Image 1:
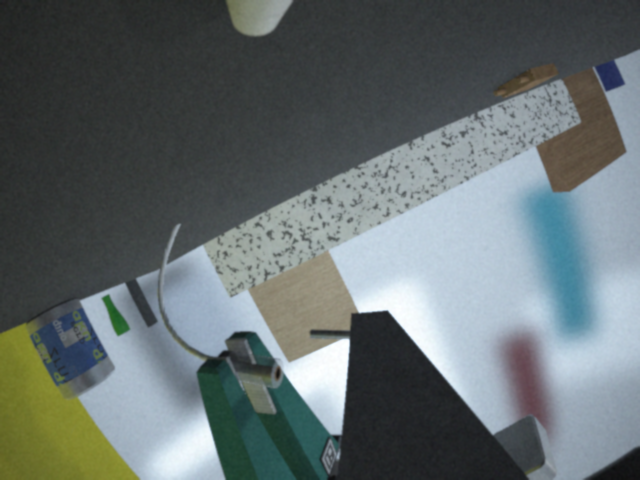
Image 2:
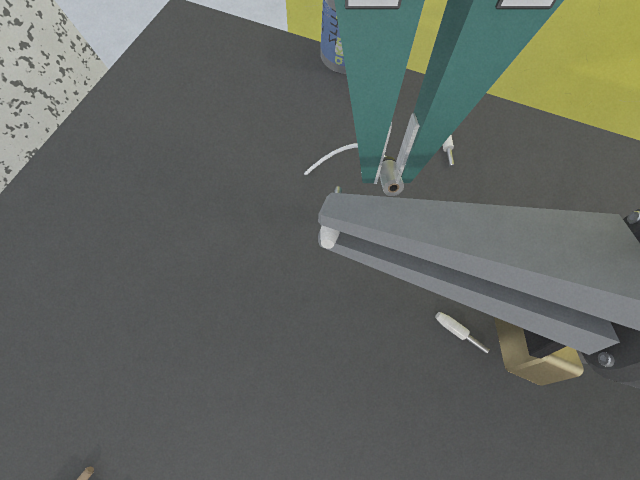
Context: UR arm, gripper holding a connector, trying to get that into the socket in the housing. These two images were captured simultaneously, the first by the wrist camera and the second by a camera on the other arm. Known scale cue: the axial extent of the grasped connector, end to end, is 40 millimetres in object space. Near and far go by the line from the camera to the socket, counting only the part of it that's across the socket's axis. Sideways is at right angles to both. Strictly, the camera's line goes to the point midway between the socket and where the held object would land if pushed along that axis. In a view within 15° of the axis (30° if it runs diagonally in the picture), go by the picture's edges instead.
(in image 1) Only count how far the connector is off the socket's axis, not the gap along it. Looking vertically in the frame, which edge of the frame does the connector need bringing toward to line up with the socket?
The bottom edge
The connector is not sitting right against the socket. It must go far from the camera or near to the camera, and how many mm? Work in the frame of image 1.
Near to the camera, by 24 mm.
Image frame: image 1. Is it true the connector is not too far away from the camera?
No
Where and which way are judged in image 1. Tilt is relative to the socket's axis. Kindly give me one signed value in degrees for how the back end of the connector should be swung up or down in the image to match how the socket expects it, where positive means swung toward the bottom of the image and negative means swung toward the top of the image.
+4°
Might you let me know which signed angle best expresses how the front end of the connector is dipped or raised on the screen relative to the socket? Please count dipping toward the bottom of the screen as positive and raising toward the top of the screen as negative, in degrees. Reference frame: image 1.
+4°
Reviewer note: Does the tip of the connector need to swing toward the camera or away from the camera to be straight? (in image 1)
The tip needs to swing 9° away from the camera.
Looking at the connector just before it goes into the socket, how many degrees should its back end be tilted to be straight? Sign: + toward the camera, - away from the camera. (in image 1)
+9°
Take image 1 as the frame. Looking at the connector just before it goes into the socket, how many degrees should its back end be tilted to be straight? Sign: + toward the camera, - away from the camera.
+9°
